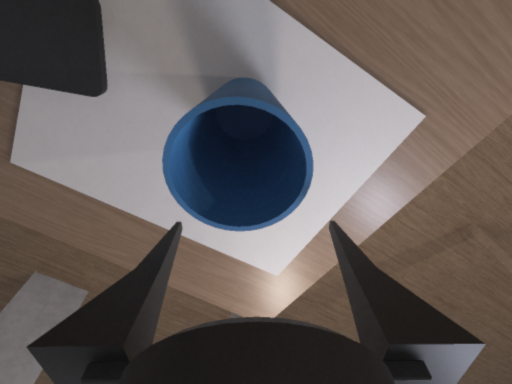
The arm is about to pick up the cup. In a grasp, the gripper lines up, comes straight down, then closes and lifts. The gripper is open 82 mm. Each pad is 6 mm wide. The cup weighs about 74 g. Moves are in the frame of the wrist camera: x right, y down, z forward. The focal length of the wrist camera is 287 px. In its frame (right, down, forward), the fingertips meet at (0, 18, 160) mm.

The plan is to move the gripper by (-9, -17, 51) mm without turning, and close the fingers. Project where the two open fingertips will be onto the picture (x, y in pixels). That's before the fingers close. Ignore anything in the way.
(187, 193) and (299, 193)

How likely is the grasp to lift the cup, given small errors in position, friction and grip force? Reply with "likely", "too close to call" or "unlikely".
unlikely

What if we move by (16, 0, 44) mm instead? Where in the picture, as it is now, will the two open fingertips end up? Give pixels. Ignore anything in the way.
(221, 217) and (336, 216)

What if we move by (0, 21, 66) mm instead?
(203, 241) and (307, 240)

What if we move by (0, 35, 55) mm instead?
(201, 262) and (310, 262)

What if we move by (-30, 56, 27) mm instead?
(147, 305) and (272, 305)
